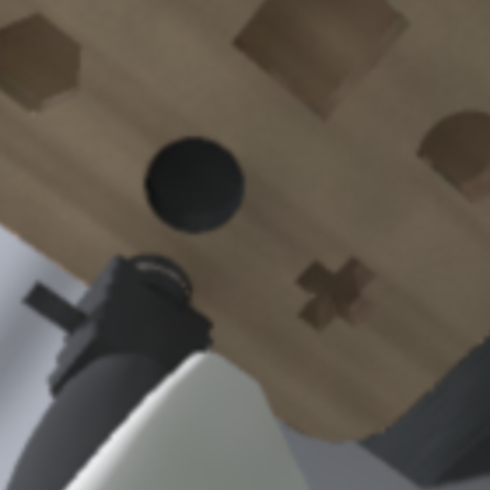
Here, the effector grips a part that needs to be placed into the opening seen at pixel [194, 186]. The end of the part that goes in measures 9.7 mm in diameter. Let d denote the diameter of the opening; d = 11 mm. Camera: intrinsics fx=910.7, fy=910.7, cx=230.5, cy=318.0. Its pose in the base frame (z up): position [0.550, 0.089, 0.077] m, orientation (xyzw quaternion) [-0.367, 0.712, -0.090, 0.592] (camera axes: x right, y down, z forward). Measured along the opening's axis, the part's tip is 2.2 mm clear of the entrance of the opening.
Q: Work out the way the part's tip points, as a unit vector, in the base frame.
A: [1.00, 0.01, -0.03]

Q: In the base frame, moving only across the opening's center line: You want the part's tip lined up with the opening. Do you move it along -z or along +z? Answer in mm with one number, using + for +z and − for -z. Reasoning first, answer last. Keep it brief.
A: Move right ≈ 3.2 mm, along [-0.02, -0.50, -0.87]
Move farther from the camera ≈ -12.3 mm, along [0.03, 0.87, -0.50]
z: 3.2 × -0.87 + -12.3 × -0.5 = 3.4 mm
Final answer: 3.4

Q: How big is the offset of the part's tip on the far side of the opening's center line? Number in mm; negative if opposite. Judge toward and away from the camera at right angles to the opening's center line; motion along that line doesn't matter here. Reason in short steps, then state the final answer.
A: Tip at [150, 292], opening at [194, 186]
Gap along the axis ≈ 2.2 mm
Pushed straight in, it lands at [151, 284]
Its miss has a component of 103.5 px farther from the camera
Scale that way ≈ 8.39 px/mm
Offset = 103.5 / 8.39 = 12.3 mm
Final answer: 12.3

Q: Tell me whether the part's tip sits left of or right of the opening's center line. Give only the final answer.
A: left

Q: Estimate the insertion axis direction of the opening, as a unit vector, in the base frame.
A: [1.00, -0.04, 0.00]

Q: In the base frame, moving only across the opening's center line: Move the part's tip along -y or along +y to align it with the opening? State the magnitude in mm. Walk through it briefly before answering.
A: Move right ≈ 3.2 mm, along [-0.02, -0.50, -0.87]
Move farther from the camera ≈ -12.3 mm, along [0.03, 0.87, -0.50]
y: 3.2 × -0.5 + -12.3 × 0.87 = -12.3 mm
Final answer: -y, 12.3 mm
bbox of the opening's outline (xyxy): [143, 136, 245, 234]
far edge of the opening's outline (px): [187, 233]
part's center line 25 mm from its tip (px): [128, 398]
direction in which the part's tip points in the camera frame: [-0.01, -0.39, 0.92]
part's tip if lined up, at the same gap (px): [193, 193]
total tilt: 3 degrees
